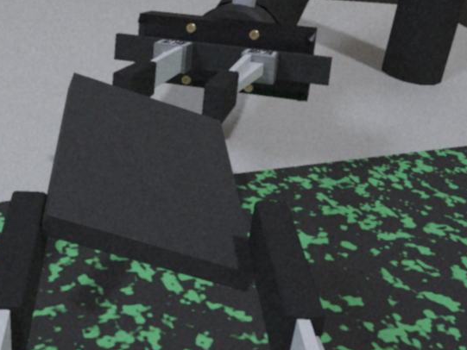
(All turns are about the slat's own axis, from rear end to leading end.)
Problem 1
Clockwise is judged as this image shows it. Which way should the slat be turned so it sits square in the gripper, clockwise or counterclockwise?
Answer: counterclockwise
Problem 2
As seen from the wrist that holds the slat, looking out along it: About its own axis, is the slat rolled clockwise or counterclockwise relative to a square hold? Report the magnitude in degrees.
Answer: 17.5° clockwise
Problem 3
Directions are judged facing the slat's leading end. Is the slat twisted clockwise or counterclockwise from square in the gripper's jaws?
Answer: counterclockwise
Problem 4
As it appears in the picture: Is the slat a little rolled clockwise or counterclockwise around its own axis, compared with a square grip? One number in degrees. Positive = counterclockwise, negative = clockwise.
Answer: -17.5
